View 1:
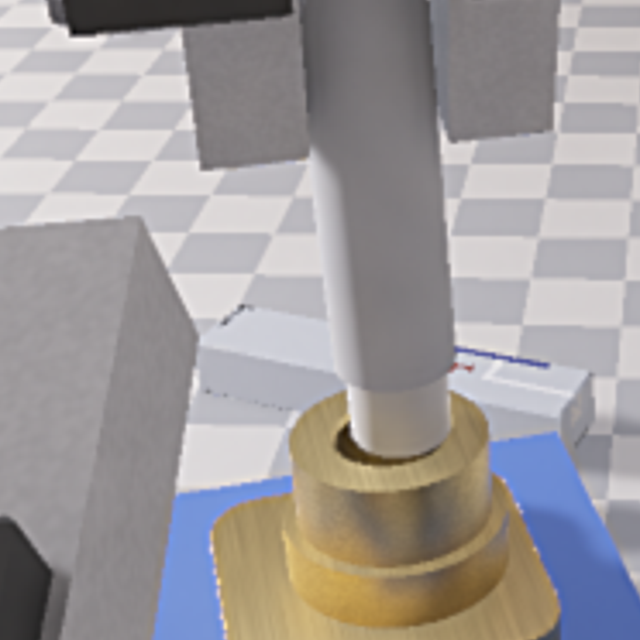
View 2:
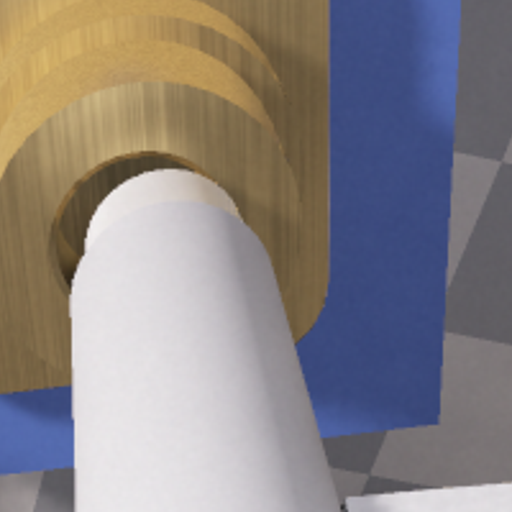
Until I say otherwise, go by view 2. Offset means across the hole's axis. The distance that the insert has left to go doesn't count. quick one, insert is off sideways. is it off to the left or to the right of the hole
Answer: to the right
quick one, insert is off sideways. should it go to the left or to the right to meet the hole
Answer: to the left
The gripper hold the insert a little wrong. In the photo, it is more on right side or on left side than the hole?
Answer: Right side
